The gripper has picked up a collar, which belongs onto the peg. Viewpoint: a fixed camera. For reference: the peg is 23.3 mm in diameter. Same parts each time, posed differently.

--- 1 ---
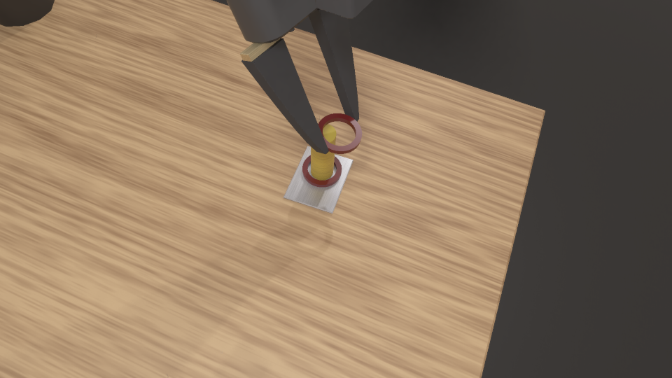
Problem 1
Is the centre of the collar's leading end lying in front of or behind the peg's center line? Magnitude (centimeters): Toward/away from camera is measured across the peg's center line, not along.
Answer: In front, 0.89 cm
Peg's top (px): (323, 133)
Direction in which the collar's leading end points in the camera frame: [-0.12, 0.47, 0.88]
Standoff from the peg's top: 1.02 cm

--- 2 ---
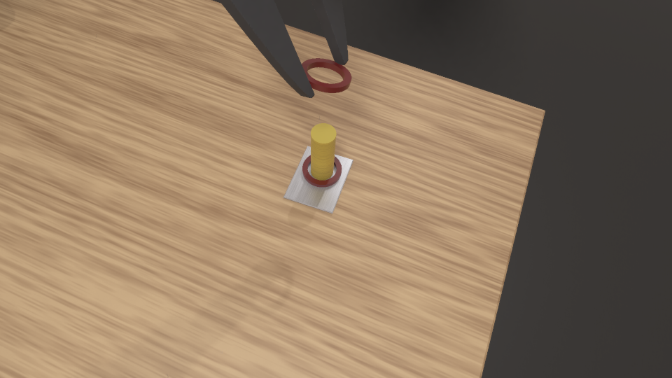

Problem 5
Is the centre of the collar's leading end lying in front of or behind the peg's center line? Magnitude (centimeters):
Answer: In front, 0.41 cm
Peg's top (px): (323, 133)
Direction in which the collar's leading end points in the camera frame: [-0.21, 0.69, 0.69]
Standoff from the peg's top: 7.35 cm

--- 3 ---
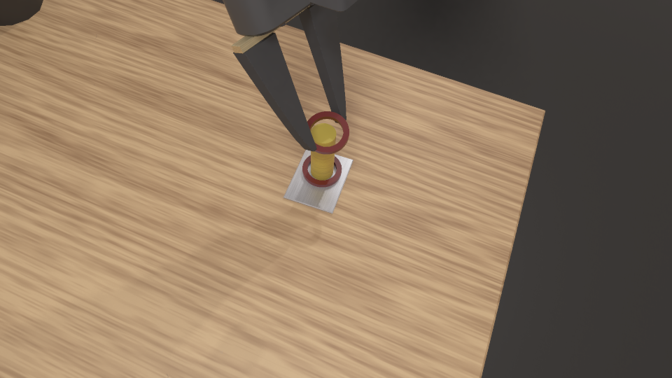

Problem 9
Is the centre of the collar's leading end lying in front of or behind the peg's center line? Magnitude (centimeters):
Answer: In front, 0.54 cm
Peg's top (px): (323, 133)
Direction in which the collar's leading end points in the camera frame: [0.02, 0.32, 0.95]
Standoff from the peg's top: 0.61 cm

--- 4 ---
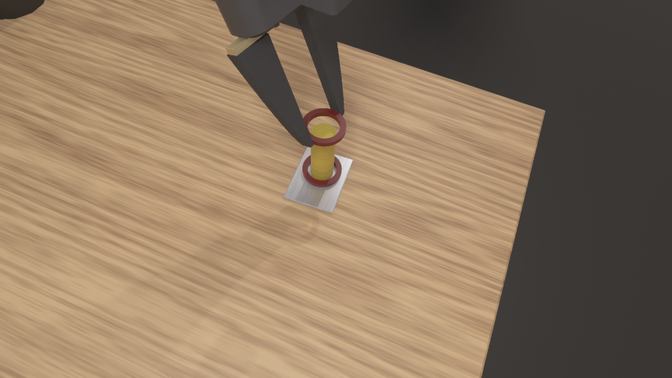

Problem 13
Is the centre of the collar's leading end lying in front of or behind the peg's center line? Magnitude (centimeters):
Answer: 0.00 cm
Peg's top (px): (323, 133)
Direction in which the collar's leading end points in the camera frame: [-0.05, 0.52, 0.85]
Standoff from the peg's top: 0.65 cm

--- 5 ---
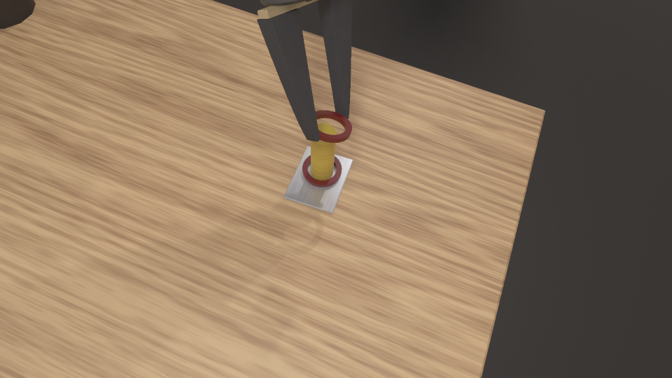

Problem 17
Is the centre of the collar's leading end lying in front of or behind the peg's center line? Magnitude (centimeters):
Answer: In front, 0.31 cm
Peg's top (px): (323, 133)
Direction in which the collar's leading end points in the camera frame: [-0.21, 0.69, 0.69]
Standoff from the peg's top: 1.12 cm

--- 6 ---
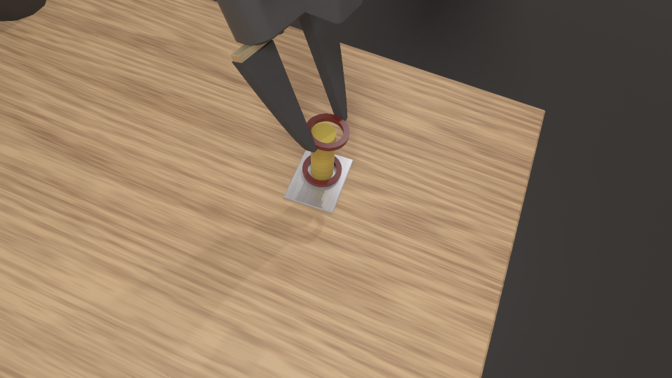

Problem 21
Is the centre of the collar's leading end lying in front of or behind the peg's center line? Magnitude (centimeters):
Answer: In front, 0.21 cm
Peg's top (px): (323, 133)
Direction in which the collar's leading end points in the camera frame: [-0.09, 0.54, 0.83]
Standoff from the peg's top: 0.21 cm
